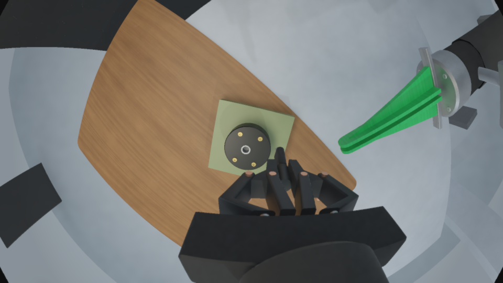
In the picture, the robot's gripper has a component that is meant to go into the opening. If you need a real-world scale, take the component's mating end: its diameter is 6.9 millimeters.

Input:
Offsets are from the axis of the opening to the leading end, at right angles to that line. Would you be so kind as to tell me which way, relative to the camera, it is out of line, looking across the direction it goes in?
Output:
Toward the camera
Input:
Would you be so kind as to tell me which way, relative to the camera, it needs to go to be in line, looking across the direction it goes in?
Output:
Away from the camera
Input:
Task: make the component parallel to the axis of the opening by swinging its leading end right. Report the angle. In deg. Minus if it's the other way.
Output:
0
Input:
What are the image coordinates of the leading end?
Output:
(278,150)
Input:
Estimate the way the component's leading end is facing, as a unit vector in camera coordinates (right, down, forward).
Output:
[0.07, -0.36, 0.93]
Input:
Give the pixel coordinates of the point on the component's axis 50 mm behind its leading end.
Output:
(283,177)
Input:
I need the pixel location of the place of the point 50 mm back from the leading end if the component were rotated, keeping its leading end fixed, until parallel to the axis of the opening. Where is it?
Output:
(283,173)
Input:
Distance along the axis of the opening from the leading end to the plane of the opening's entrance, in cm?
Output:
Can't tell exactly at this size: probably 2.30 to 4.50 cm. A closer look would help.
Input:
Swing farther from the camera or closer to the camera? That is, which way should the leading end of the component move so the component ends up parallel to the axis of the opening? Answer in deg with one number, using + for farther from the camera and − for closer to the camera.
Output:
4
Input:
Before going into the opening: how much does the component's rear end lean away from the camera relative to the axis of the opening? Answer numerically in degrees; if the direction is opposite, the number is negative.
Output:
4
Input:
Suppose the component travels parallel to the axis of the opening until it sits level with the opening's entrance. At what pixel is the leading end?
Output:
(276,141)
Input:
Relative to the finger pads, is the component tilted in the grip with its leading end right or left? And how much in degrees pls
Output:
Right, 3°
